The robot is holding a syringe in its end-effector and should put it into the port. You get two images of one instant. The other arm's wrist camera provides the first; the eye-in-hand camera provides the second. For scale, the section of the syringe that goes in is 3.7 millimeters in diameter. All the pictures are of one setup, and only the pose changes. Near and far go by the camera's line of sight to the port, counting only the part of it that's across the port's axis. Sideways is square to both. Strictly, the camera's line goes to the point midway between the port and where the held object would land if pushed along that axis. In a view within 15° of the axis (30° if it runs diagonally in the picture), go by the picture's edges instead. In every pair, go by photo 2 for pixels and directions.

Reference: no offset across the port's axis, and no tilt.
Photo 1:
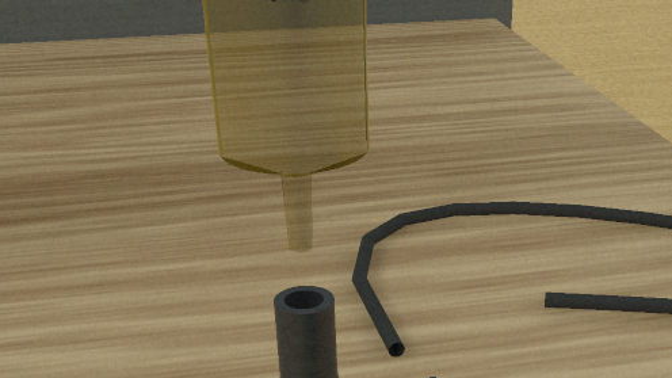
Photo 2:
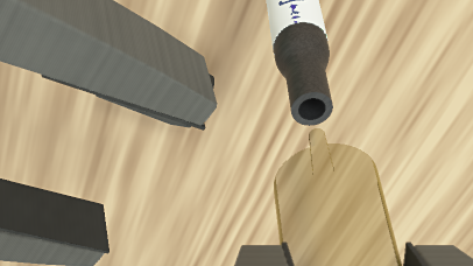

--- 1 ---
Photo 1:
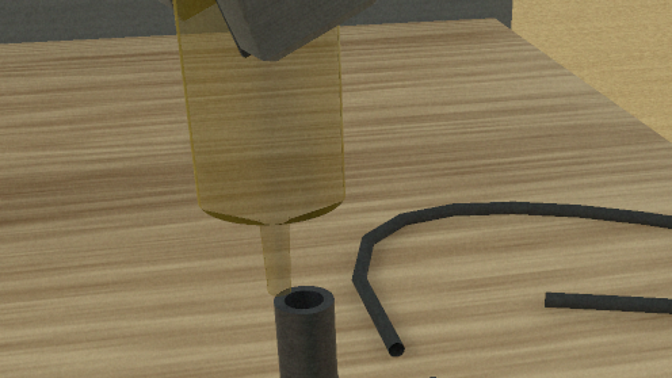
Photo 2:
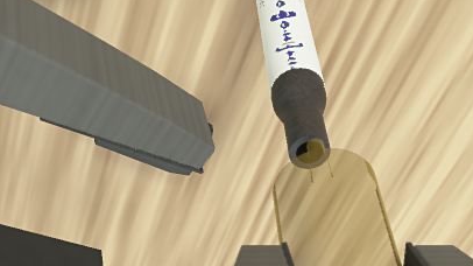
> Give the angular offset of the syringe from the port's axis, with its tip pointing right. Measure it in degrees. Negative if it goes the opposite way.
0
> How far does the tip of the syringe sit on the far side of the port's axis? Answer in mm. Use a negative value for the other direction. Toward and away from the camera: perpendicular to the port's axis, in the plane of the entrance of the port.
-2.9

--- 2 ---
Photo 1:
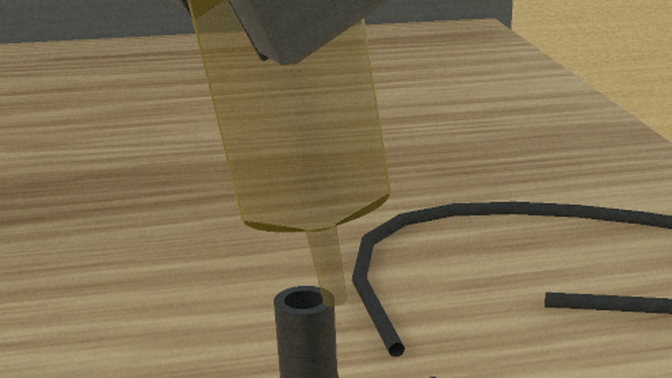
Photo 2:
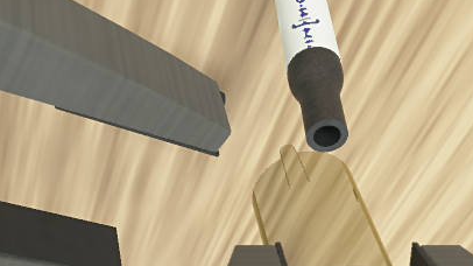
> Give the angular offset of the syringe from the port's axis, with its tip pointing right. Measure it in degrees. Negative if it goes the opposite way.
-7

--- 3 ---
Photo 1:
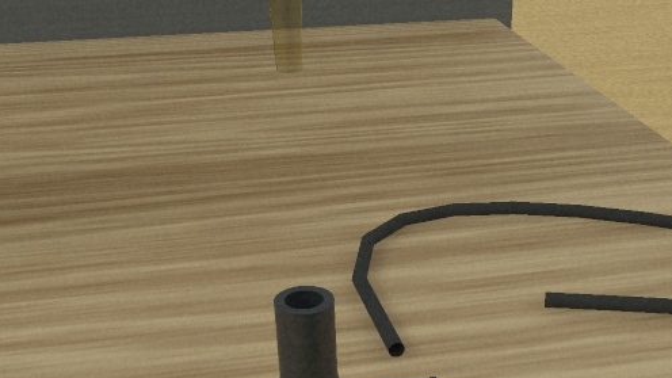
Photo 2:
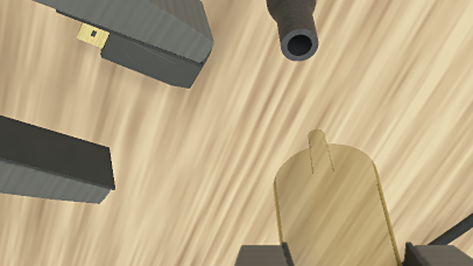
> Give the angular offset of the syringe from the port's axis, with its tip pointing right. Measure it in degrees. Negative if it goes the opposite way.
0

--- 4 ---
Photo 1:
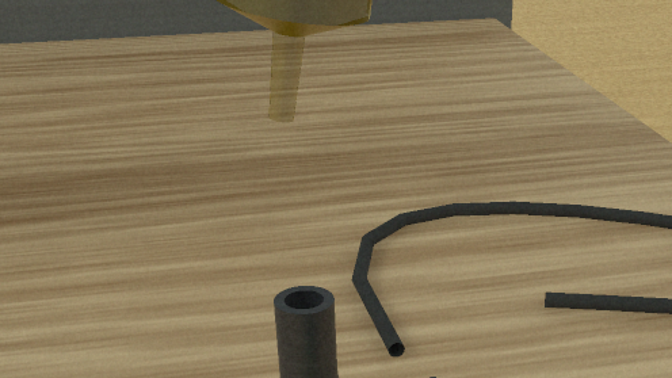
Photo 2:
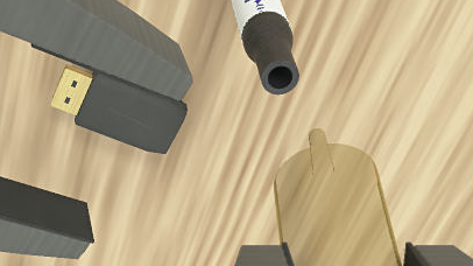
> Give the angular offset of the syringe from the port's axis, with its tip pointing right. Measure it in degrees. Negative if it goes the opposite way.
6
